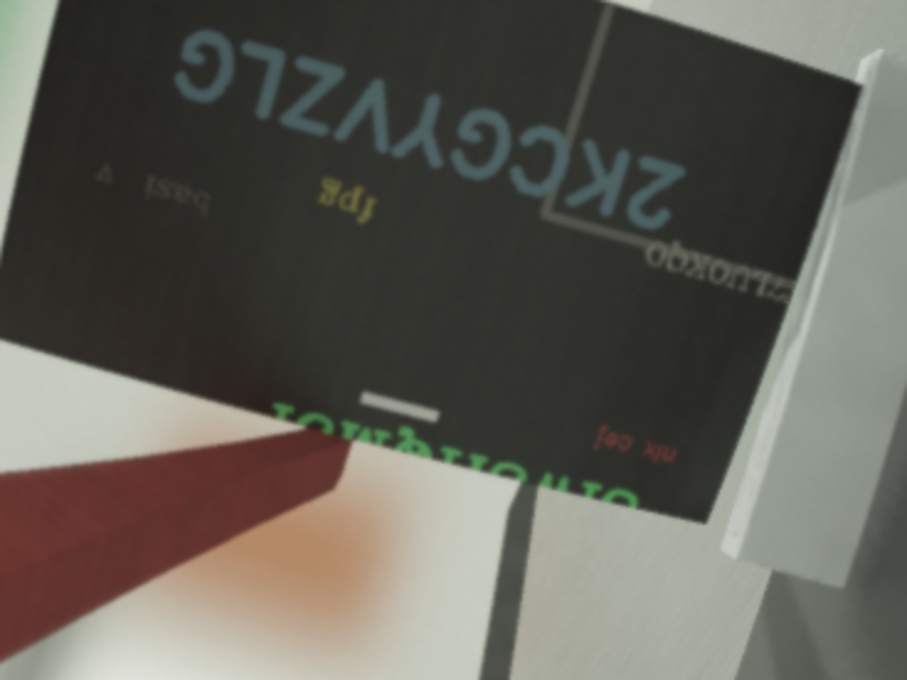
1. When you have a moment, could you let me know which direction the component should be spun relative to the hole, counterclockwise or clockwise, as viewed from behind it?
Counterclockwise
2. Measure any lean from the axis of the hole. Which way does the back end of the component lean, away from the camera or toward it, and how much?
Toward the camera, 5 degrees.
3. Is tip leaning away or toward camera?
away
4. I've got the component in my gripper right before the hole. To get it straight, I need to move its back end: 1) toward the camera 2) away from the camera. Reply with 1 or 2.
2
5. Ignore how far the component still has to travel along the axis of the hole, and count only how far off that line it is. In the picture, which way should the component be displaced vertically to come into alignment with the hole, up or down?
Up
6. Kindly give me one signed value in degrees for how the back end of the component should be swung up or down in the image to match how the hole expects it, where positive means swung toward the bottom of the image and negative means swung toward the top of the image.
-2°
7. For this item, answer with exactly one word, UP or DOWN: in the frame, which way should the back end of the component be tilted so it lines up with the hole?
UP
